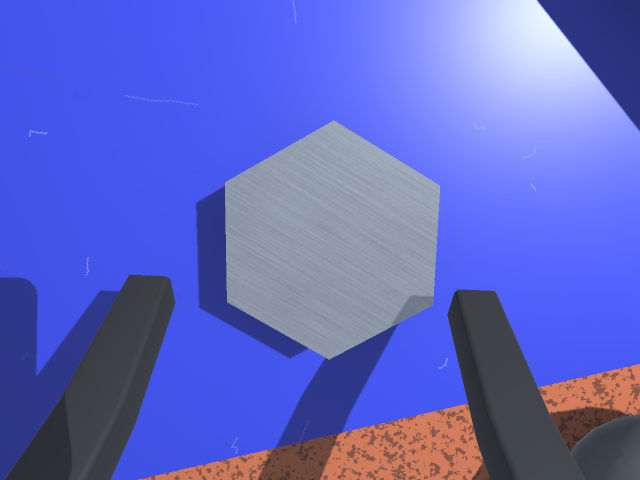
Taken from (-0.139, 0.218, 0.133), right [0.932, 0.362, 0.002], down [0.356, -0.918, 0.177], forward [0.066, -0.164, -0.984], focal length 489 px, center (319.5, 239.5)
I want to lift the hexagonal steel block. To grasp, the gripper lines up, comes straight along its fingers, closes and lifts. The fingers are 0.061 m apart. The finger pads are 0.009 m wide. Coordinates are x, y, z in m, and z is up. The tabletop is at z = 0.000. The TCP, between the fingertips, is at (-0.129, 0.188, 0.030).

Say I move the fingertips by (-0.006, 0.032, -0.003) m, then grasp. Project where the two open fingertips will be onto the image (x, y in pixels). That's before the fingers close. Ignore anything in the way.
(198, 144) and (483, 158)

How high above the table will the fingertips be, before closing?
0.027 m

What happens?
The fingers miss it, and close on air.

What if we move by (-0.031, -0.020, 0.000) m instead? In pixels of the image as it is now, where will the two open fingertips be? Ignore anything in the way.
(11, 323) and (286, 335)
